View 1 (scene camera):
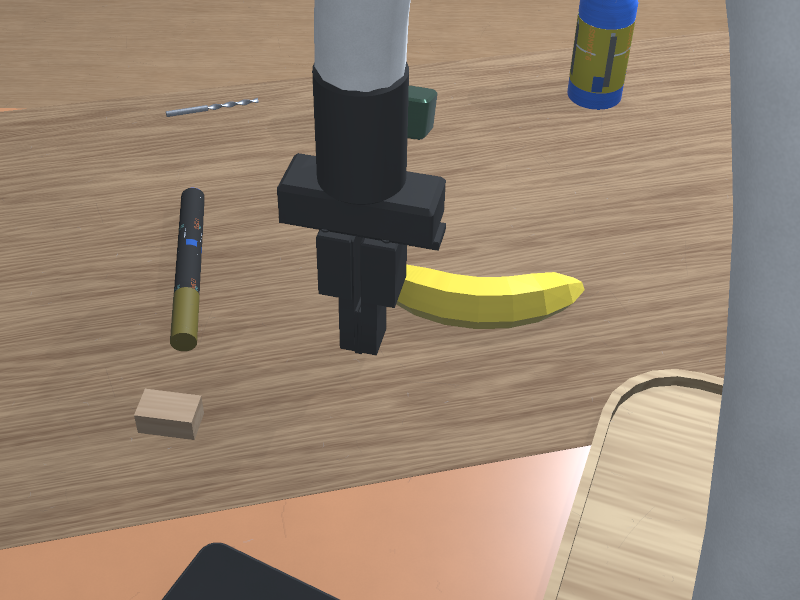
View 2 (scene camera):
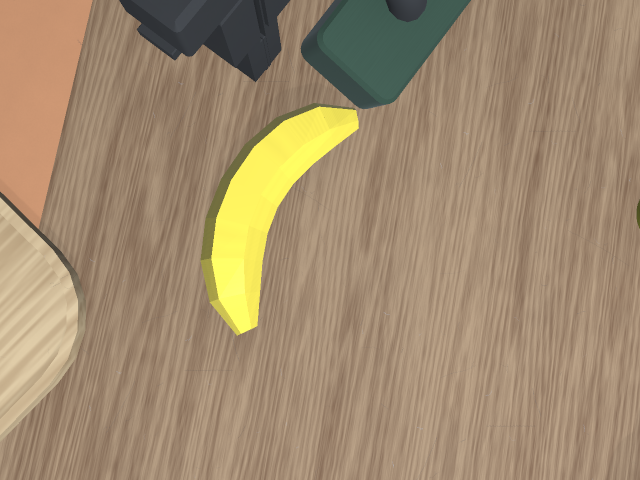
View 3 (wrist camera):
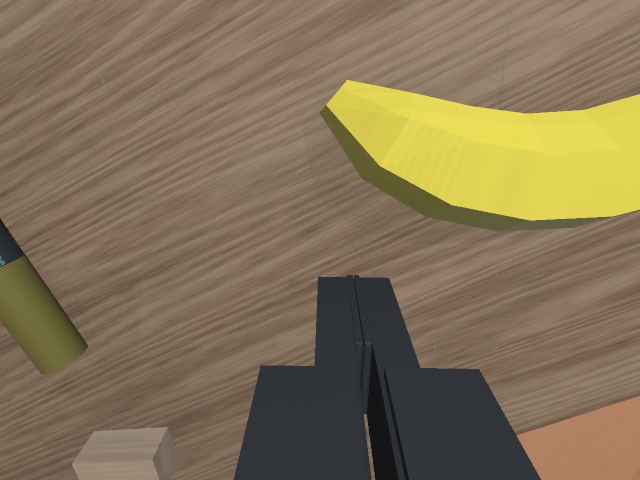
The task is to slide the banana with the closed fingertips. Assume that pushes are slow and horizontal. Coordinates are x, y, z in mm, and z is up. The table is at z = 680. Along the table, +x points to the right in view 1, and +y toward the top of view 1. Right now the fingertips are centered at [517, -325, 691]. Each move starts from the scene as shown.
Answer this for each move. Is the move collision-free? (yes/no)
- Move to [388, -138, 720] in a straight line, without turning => yes
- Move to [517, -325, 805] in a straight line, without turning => yes
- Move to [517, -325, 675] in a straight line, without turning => no
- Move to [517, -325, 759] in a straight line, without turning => yes
